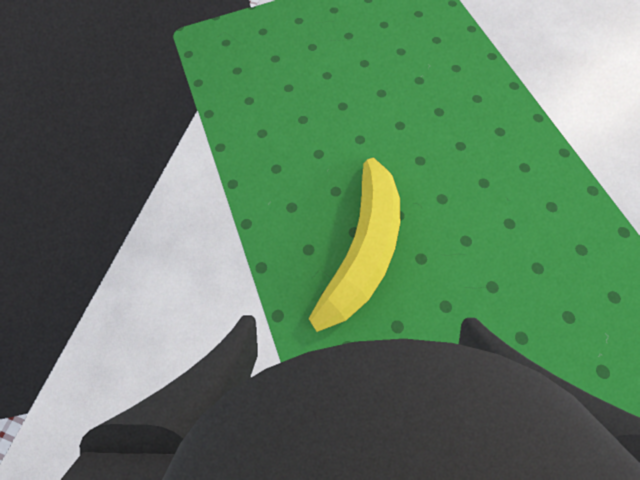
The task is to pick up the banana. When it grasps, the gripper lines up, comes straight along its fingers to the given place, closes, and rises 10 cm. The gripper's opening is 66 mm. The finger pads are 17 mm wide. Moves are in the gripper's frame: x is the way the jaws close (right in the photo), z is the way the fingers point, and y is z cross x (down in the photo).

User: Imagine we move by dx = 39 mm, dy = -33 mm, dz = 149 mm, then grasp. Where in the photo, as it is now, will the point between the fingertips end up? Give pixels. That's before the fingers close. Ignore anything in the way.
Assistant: (394, 184)

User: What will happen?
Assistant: It's held firmly, and lifts cleanly.

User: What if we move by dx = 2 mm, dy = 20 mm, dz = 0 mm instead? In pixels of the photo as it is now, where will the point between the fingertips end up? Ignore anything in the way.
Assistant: (361, 387)

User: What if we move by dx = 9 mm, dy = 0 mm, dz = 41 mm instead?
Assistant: (369, 286)

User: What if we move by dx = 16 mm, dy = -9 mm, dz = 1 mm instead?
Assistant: (409, 311)

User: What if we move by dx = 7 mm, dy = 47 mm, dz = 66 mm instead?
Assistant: (356, 343)
